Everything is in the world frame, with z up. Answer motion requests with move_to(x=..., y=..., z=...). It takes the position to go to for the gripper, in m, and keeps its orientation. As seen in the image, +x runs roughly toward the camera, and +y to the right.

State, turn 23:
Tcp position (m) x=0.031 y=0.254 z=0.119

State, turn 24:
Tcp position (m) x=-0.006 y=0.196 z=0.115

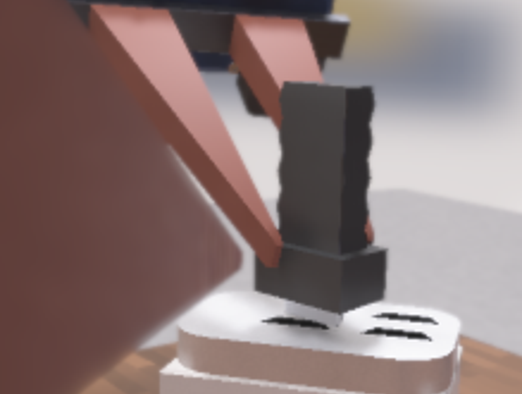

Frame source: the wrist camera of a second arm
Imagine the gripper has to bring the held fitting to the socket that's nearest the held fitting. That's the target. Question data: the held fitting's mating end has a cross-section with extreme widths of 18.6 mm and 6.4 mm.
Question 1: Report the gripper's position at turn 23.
x=0.031 y=0.254 z=0.119
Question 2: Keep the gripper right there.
move_to(x=-0.006, y=0.196, z=0.115)
